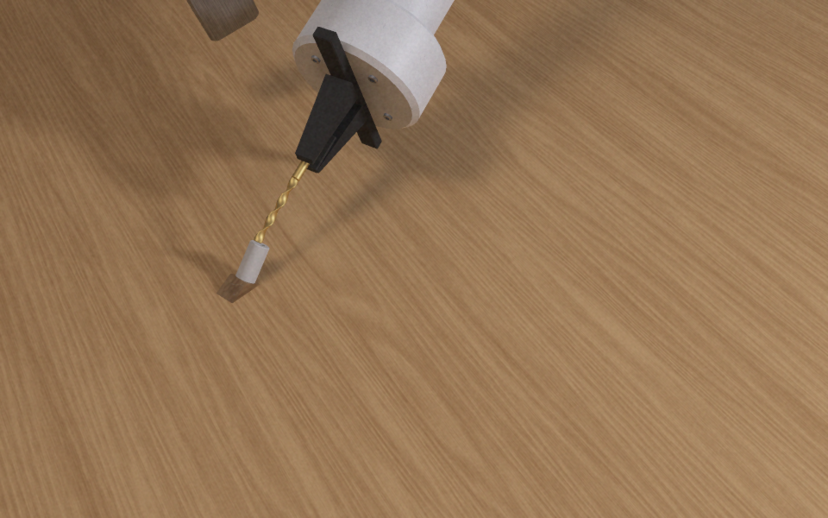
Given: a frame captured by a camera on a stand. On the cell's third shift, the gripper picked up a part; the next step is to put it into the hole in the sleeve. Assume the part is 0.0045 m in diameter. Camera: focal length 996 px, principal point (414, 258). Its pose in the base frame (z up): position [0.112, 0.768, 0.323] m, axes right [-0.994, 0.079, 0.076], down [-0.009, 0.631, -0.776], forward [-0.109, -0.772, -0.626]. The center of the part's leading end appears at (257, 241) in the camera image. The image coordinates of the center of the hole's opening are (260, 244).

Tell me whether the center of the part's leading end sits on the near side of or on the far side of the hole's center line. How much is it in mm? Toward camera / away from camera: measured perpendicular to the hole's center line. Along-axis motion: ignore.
Can't tell exactly from this view: probably between 12.0 mm to the near side and 1.0 mm to the near side. I'd look again from closer, or from another side.
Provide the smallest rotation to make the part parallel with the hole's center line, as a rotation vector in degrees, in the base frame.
[-22, 12, -4]
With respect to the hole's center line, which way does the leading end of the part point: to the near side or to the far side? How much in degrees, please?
Near side, 24°
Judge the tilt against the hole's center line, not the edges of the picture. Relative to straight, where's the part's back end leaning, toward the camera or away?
It's leaning away from the camera.
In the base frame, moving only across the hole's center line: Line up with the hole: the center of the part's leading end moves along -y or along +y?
-y
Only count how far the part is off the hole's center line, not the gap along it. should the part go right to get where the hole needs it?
yes
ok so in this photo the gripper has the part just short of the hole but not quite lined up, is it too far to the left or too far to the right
too far to the left
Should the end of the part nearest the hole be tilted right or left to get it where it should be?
right
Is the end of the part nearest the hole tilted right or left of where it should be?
left
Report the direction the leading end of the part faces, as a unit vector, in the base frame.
[0.48, 0.72, -0.50]
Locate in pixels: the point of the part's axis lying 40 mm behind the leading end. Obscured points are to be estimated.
(298, 174)
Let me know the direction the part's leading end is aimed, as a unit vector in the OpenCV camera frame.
[-0.46, 0.84, -0.29]
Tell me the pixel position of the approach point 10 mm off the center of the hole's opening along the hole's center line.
(267, 225)
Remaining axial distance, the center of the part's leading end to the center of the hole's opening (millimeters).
1.8 mm
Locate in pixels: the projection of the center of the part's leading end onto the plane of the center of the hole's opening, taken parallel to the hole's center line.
(255, 245)
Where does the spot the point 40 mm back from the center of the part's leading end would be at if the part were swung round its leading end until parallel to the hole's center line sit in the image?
(289, 165)
